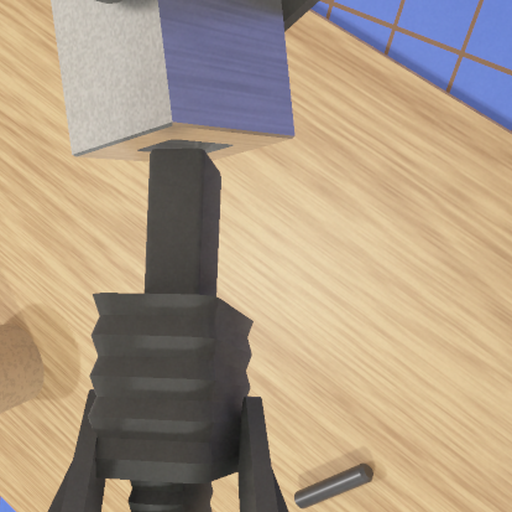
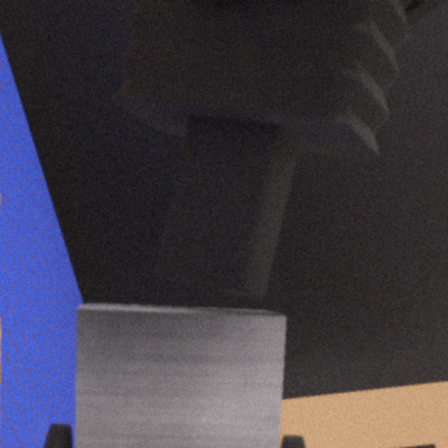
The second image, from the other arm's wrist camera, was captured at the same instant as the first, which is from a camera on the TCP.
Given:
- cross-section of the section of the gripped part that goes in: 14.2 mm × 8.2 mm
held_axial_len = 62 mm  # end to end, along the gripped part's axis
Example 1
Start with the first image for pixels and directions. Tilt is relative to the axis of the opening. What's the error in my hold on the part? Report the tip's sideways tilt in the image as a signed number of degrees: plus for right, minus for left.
9°
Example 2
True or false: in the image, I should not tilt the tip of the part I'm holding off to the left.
False
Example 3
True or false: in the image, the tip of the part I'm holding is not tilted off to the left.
True
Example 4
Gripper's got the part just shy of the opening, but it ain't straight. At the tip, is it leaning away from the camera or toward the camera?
Away
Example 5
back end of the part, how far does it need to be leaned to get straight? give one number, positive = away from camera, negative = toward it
+6°
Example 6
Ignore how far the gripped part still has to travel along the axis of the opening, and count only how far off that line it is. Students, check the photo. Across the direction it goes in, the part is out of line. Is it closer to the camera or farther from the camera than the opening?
Closer
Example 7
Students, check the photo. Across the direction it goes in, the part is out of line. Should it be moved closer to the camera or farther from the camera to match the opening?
Farther
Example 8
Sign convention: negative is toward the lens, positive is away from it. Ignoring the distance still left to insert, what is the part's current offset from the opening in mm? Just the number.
-5.2
